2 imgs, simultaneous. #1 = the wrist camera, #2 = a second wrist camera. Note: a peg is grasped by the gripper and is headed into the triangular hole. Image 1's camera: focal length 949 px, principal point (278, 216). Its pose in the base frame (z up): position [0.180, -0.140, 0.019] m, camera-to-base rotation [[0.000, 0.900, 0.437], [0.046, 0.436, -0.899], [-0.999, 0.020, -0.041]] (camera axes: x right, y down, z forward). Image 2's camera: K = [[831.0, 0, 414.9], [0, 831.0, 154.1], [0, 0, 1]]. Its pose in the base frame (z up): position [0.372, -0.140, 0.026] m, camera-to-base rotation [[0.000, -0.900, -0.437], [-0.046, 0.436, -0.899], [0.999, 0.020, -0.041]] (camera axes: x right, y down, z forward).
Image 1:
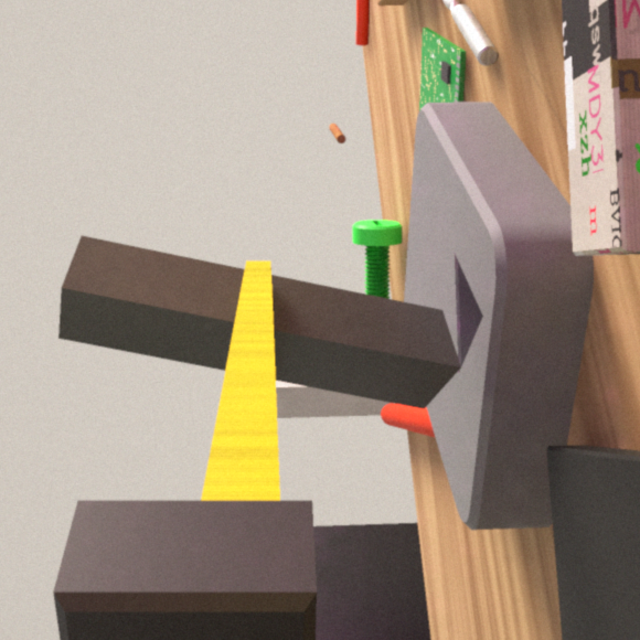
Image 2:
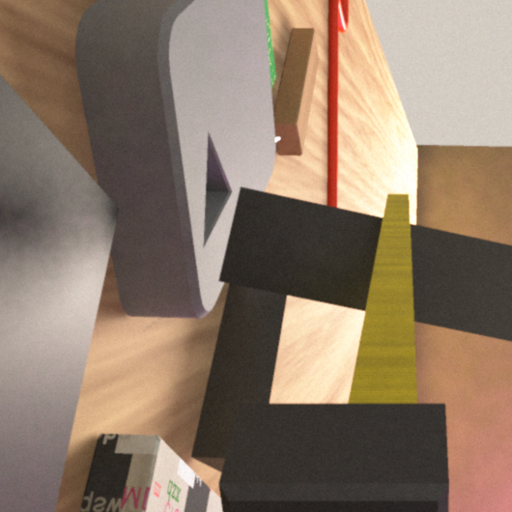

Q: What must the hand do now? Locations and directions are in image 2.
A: Swing the peg's rear end 11 degrees up in the image and 9 degrees toward the camera, pivoting on its leading end. Move the peg 9.1 mm up in the image and 14.8 mm away from the camera. Then push it straight in.
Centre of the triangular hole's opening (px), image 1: (464, 313)
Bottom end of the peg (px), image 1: (442, 361)
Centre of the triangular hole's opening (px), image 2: (215, 190)
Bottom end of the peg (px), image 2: (232, 232)
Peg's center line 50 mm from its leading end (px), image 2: (465, 281)
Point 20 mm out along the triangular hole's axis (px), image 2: (303, 191)
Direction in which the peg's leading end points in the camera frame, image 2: [-0.97, -0.22, -0.09]
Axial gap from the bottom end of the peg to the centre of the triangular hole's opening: 8.2 mm
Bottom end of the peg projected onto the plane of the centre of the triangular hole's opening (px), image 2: (193, 231)
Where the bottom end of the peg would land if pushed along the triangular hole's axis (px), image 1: (485, 360)
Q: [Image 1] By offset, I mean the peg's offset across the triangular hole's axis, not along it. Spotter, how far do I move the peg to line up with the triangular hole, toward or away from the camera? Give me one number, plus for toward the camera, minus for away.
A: -14.8 mm
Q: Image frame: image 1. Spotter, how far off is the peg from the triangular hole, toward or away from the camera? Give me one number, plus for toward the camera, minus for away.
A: +14.8 mm
